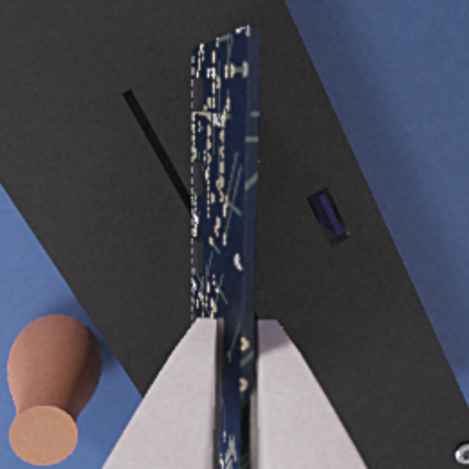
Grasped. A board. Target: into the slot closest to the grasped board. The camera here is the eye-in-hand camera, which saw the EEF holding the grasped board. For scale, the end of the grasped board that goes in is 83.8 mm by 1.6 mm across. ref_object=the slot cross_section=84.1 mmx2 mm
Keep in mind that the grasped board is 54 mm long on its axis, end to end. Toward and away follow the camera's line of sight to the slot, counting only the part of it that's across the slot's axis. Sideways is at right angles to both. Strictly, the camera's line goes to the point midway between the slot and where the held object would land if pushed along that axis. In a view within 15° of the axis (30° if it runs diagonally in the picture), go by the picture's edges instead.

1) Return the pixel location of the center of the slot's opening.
x=229, y=274
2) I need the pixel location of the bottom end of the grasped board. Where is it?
x=195, y=268
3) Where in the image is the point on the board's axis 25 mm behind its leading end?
x=214, y=303
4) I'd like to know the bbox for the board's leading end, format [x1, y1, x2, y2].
[191, 59, 200, 444]
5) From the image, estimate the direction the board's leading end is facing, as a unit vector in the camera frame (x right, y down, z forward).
[-0.19, -0.31, 0.93]
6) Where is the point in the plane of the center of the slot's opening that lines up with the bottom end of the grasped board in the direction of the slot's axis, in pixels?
x=193, y=263
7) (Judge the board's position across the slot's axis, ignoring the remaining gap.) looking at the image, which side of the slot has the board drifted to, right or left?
left
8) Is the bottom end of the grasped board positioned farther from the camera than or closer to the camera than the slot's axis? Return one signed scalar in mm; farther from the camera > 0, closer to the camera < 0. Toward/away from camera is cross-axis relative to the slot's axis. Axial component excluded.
-6
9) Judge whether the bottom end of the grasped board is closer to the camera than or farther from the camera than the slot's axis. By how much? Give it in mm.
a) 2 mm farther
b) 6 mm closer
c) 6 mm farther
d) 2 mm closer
b
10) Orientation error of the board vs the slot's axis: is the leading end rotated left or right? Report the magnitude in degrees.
0°
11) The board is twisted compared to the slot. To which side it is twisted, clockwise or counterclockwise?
Clockwise
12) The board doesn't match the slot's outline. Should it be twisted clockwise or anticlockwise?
anticlockwise
